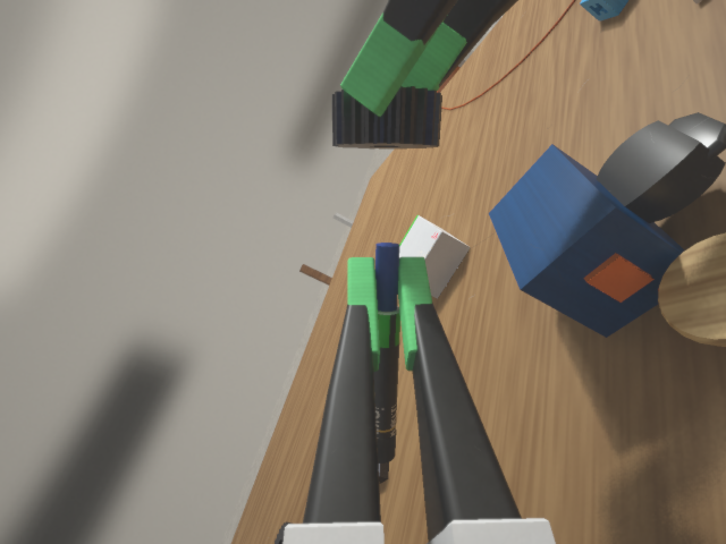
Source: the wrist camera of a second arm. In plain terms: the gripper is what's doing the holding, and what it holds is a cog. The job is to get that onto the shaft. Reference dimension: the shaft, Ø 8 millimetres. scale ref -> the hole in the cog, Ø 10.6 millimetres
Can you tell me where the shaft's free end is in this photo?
(387, 244)
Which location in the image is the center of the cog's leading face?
(385, 146)
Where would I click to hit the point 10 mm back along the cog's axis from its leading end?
(386, 114)
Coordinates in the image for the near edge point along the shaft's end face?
(387, 246)
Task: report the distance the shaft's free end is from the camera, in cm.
12.3 cm
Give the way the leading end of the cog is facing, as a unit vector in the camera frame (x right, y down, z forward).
[-0.01, 0.96, 0.27]
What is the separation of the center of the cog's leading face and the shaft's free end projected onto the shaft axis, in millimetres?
32 mm
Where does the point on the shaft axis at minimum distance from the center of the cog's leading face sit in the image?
(391, 143)
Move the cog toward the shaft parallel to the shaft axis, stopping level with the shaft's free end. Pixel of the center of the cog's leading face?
(382, 238)
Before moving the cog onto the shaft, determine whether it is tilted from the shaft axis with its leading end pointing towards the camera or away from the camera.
Away
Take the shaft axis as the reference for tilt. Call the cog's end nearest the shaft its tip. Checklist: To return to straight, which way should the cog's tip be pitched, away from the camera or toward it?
The tip should be pitched 1.5° toward the camera.
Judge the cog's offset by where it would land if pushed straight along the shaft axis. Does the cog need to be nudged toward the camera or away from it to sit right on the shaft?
Toward it
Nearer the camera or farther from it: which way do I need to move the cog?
Nearer the camera.
